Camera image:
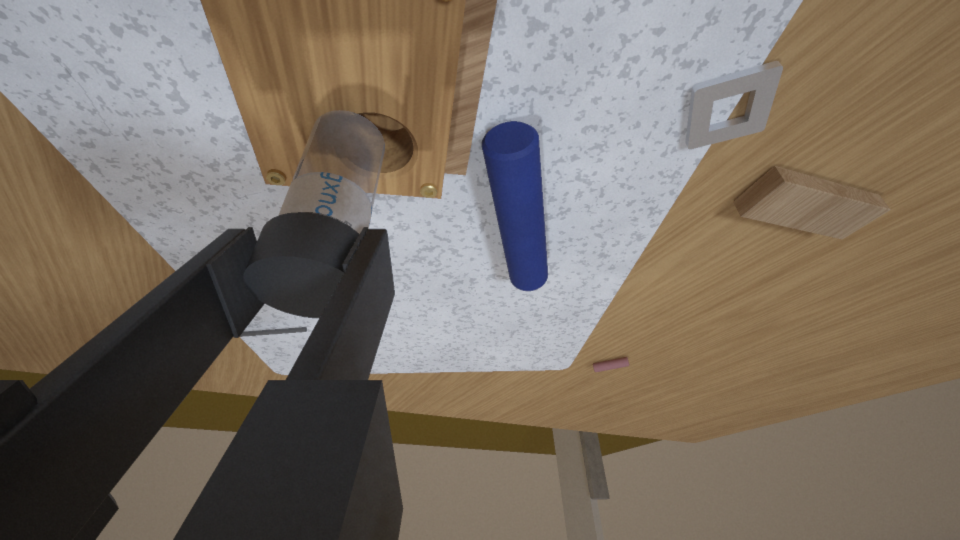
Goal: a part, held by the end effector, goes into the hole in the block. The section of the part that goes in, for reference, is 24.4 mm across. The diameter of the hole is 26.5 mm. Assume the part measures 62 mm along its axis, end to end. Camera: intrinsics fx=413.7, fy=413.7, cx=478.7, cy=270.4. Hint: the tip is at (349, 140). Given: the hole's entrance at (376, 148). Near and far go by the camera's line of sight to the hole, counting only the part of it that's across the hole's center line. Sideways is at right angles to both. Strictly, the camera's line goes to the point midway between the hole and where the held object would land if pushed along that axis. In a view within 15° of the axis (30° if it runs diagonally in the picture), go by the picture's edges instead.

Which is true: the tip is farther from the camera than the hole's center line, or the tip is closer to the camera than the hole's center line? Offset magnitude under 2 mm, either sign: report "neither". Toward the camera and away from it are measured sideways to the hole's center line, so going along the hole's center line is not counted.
closer
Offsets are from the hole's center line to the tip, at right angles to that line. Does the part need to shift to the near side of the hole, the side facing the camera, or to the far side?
far
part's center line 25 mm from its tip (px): (335, 190)
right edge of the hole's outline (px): (412, 158)
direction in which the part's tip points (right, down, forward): [0.00, -0.81, 0.59]
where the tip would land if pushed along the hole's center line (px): (350, 136)
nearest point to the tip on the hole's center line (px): (375, 152)
